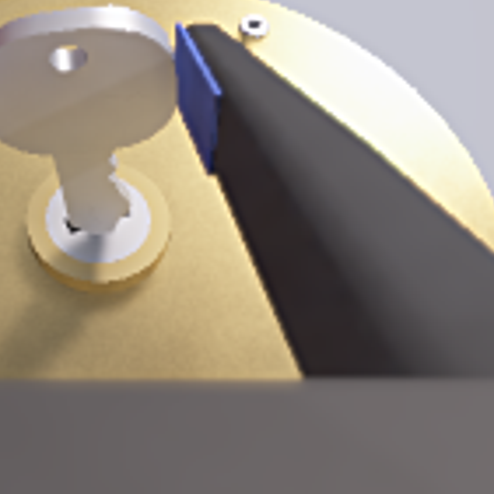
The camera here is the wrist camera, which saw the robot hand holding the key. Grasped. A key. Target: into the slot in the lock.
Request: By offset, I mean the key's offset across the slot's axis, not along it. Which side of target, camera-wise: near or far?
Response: Near.
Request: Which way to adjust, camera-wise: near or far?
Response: Far.
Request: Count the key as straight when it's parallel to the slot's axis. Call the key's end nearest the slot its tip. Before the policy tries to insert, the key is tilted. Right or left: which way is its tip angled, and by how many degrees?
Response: Right, 5 degrees
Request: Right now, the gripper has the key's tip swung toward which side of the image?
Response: Right
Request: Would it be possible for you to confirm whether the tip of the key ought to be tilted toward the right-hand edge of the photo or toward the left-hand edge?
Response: It ought to be tilted toward the left-hand edge.
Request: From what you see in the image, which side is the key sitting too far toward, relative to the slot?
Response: The right
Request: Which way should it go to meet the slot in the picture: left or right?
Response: Left
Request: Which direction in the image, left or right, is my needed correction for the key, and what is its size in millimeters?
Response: Left, 1 mm
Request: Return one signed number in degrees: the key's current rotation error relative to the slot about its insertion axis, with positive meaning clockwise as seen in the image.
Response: 17
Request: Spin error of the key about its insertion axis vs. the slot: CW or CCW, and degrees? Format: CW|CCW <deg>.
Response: CW 17
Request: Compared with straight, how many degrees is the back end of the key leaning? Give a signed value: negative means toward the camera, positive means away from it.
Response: -2°
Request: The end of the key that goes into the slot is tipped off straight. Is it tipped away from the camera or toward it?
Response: away
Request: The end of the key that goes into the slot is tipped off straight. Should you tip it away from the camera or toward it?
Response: toward
